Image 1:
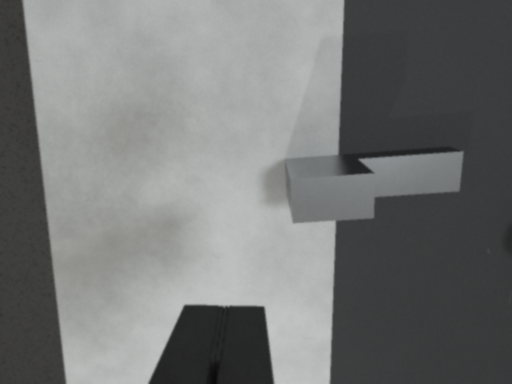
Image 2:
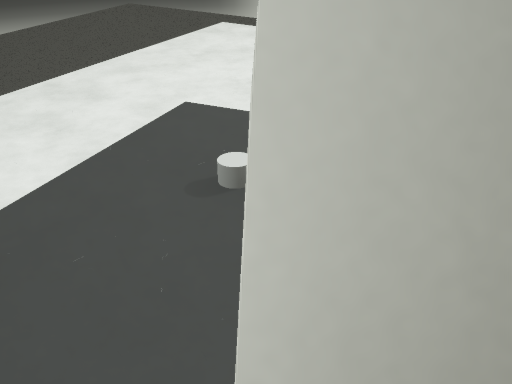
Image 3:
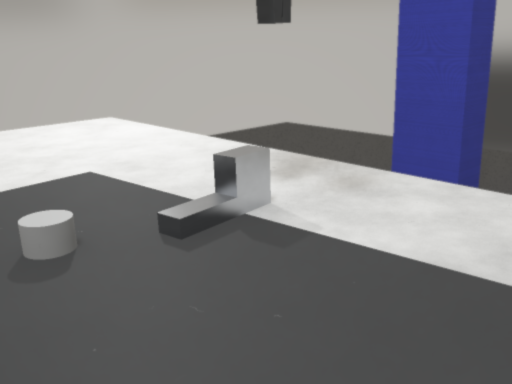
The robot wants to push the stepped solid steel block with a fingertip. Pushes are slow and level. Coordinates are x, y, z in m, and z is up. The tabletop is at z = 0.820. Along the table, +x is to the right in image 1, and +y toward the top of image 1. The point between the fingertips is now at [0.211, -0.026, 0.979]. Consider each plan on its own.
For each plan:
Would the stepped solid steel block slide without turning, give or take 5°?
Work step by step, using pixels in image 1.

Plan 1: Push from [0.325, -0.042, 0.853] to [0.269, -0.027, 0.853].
Center of mass: [351, 181]
Path: [428, 219] to [339, 196]
Looking along the push, its line passes 0.008 m left of the center of mass.
Pushing on the left turns it clockwise.
Answer: No

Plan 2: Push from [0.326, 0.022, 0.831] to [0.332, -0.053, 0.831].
Center of mass: [351, 181]
Path: [430, 109] to [422, 221]
Looking along the push, its line passes 0.051 m left of the center of mass.
Pushing on the left turns it clockwise.
Answer: No
